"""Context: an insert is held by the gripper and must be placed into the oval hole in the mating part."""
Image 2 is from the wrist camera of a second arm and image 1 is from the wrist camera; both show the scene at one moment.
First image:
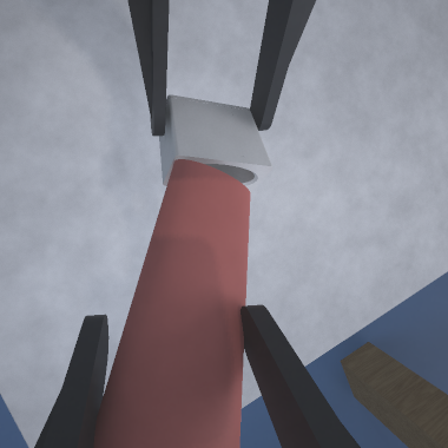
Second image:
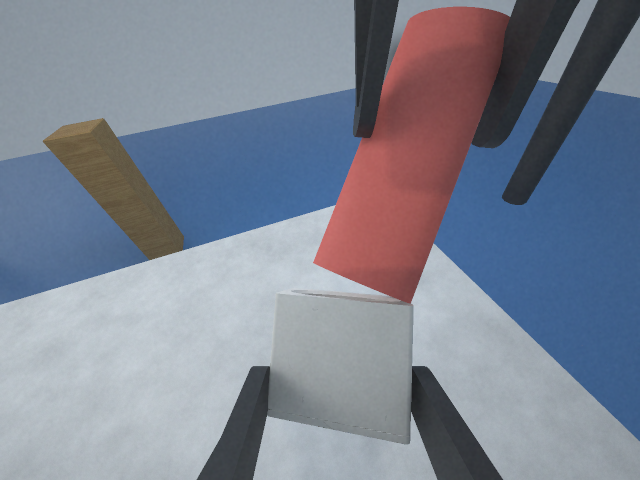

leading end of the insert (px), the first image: (212, 178)

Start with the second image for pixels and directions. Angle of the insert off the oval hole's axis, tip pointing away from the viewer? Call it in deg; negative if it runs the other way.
+1.0

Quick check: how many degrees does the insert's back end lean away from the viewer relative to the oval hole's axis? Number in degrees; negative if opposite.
-1.0
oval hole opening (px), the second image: (343, 295)
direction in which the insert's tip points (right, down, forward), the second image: [-0.37, 0.93, -0.03]

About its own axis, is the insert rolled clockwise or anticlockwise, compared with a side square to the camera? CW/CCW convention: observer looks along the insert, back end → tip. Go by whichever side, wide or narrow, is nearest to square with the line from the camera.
clockwise
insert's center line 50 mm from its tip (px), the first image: (187, 329)

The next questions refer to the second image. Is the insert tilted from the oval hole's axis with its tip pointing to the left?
yes

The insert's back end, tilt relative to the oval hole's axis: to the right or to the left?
right
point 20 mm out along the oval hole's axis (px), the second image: (347, 232)
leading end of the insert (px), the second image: (358, 281)
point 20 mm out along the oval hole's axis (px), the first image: (227, 223)
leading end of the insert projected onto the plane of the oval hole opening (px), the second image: (357, 298)

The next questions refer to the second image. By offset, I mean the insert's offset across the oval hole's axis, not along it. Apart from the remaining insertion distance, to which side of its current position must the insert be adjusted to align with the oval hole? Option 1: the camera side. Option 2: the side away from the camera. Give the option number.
2

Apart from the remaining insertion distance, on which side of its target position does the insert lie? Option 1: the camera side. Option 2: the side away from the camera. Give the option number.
1

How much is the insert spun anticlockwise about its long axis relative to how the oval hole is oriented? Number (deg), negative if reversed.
-6.8

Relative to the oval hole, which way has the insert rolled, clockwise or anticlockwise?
clockwise
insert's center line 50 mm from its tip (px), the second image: (417, 127)
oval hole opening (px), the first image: (216, 176)
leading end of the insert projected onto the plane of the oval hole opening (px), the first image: (210, 168)

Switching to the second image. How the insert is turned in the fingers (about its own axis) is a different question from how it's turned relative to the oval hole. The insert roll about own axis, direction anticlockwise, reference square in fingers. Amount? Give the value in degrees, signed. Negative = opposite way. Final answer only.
-21.0

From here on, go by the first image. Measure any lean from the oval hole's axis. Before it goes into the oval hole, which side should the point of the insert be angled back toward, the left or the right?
It should be angled back toward the left.

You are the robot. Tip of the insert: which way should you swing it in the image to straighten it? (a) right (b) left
b
